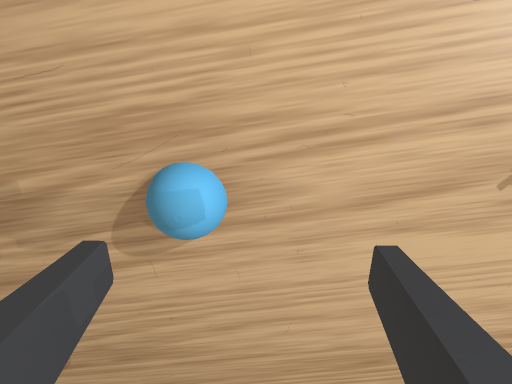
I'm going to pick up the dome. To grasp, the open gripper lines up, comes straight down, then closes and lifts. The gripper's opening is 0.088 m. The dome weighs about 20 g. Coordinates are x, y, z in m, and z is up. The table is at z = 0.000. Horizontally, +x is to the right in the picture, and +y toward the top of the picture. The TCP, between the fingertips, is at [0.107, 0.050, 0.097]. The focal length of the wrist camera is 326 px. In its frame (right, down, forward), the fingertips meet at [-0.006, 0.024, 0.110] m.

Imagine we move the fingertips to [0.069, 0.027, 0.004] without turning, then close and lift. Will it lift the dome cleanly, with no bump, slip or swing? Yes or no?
Yes
